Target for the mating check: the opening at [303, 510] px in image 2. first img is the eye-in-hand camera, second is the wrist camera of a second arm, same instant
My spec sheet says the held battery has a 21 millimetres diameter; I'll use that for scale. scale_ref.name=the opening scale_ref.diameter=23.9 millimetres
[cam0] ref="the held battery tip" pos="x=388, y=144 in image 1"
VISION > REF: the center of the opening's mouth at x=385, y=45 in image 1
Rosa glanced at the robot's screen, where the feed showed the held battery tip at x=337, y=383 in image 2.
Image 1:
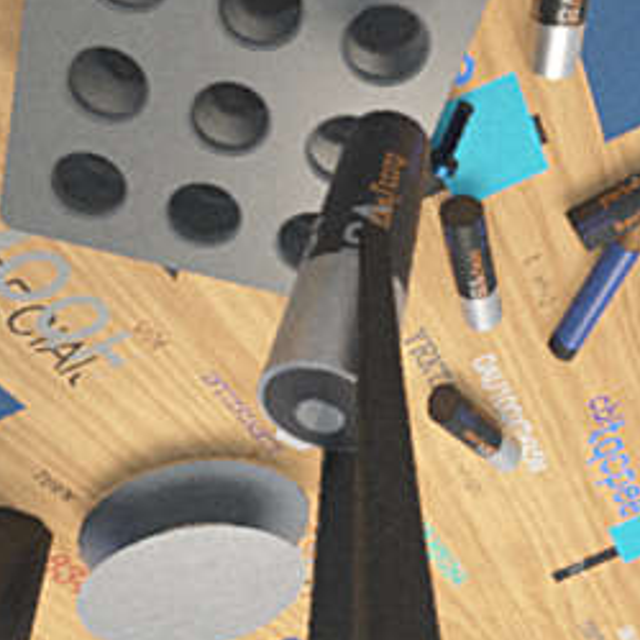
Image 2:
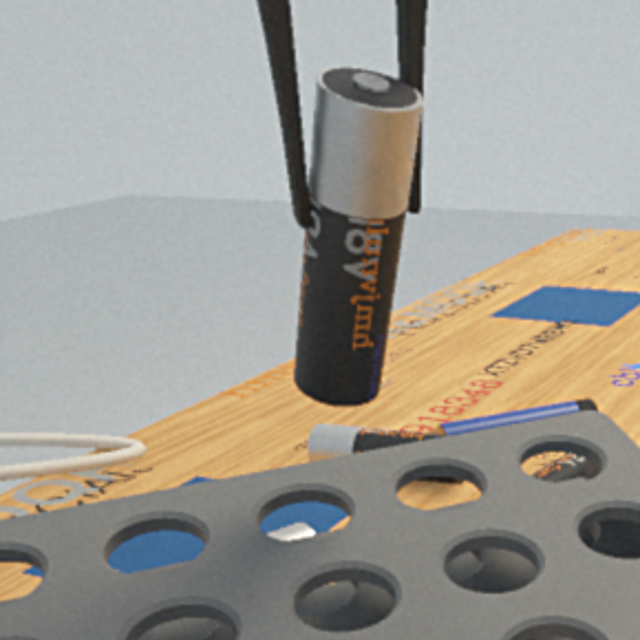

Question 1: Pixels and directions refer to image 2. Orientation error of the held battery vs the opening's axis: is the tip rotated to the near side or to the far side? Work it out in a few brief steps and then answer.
If it were straight, the held battery would be seen about 63° from end-on
It's seen about 56° from end-on
Its tail end leans 63 - 56 = 7° to the near side, so its tip points to the far side
=> Far side
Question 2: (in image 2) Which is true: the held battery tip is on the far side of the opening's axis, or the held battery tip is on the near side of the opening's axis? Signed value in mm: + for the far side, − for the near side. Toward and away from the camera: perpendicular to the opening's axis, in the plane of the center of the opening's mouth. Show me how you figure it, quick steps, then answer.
Image 2: tip at x=337, y=383, opening at x=303, y=510
Image 1: tip at x=388, y=144, opening at x=385, y=45
Let g be the gap along the axis, d the offset away from image 2's camera, and s the offset to the right in image 2
s ≈ 11.5 mm
In image 2 it looks 30.2 mm out along the axis: 0.83 g + 0.56 d - 0.01 s = 30.2
In image 1 it looks -1.7 mm across the axis (right is positive): 0.81 d - 0.59 s = -1.7
Solving: g = 32.3 mm, d = 6.3 mm
=> +6.3
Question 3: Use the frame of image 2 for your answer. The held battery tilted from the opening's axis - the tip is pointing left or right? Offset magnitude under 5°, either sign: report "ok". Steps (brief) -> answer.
Tip at x=337, y=383
50 mm back along its center line: x=359, y=185
If it were straight, that would be at x=318, y=171
The difference has a component of 39.0 px right
At about 4.77 px/mm, that's 39.0 / 4.77 = 8.2 mm
Its tail end leans asin(8.2 / 50) = 9° that way, so its tip points left
=> Left
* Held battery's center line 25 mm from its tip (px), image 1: x=371, y=212
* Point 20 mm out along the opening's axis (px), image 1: x=388, y=75
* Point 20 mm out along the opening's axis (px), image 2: x=295, y=443
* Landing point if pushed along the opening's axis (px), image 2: x=347, y=493
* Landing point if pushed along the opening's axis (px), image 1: x=383, y=86
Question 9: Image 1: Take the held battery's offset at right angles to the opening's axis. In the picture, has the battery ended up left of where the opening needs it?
Yes
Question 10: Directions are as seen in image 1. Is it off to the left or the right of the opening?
left
